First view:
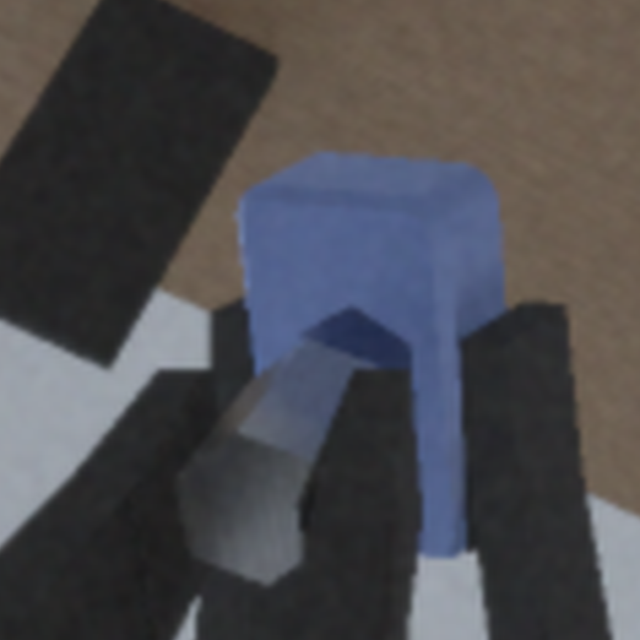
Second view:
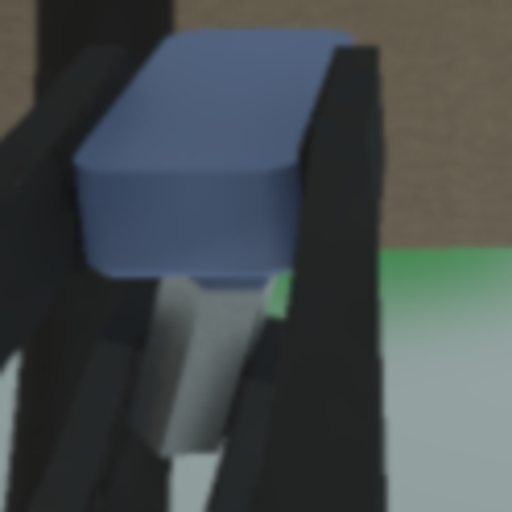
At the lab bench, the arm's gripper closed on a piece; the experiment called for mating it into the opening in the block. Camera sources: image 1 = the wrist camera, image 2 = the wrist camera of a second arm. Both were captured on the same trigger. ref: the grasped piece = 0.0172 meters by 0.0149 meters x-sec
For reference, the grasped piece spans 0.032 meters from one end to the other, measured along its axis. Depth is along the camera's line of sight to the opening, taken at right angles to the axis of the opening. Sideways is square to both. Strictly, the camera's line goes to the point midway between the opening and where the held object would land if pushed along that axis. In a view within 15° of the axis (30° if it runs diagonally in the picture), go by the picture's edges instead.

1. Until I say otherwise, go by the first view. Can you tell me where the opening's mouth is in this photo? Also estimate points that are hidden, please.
(358, 370)
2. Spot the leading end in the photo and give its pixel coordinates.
(320, 406)
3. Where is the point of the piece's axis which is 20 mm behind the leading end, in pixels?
(279, 467)
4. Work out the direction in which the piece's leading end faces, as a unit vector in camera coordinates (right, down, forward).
[0.01, -0.28, 0.96]
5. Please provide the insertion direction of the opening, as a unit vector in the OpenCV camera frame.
[0.31, -0.34, 0.89]
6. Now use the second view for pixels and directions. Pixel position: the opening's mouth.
(228, 188)
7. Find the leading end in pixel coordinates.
(225, 259)
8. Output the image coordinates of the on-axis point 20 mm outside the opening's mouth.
(239, 307)
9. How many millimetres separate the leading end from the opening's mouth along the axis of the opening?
12.1 mm
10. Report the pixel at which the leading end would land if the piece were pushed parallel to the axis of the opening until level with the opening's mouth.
(218, 186)
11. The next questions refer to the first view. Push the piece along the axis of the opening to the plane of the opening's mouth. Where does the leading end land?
(369, 368)
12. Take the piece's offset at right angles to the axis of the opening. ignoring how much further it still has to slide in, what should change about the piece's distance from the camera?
make it farther
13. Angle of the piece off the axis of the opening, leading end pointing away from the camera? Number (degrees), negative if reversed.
17.0
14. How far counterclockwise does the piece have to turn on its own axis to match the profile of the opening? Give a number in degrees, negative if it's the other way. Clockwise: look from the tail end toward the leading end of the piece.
-6.4
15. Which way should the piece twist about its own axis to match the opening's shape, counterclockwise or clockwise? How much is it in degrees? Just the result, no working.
6.4 degrees clockwise
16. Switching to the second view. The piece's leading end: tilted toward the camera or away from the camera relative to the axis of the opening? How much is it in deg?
9.5 degrees toward
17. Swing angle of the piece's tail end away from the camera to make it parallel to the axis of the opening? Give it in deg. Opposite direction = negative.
-9.5
